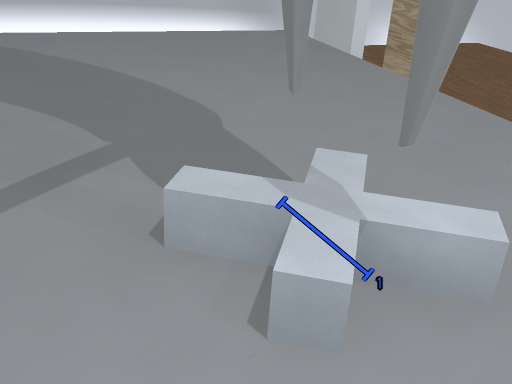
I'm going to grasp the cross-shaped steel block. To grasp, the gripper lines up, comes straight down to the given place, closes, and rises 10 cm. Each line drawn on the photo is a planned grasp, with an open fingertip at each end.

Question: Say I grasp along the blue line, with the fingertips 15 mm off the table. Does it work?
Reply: Yes
